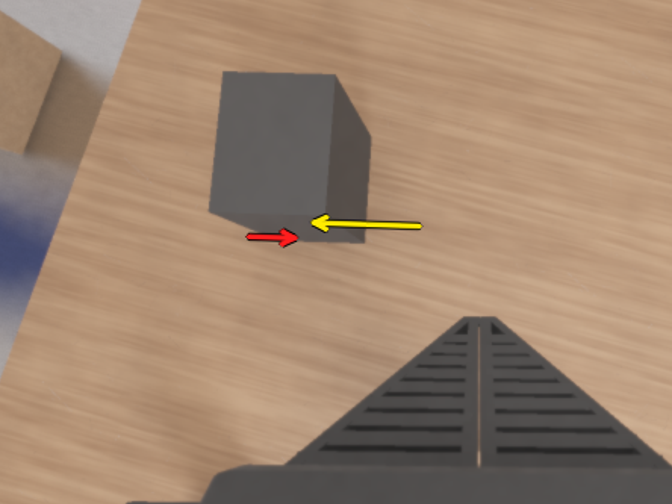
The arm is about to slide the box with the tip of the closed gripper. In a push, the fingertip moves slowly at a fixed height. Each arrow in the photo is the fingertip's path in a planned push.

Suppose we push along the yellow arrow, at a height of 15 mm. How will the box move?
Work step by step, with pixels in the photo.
The push goes from (419, 226) to (314, 222).
In the photo, it goes mostly left.
The center of mass is at (303, 168). Projected to the push's height, it's at (319, 182).
The push's line passes below the center of mass.
Pushing left, below the center of mass, turns it clockwise.
Answer: It slides, and turns clockwise by about 40° (seen from above).
